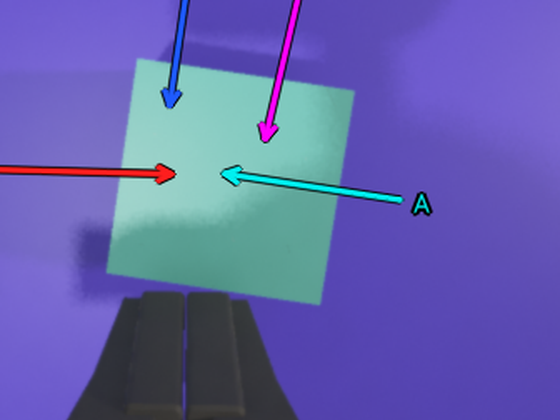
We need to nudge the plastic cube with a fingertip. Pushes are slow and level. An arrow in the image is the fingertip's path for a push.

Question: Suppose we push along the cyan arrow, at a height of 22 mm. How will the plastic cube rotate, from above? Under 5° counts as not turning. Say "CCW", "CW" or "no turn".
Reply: no turn
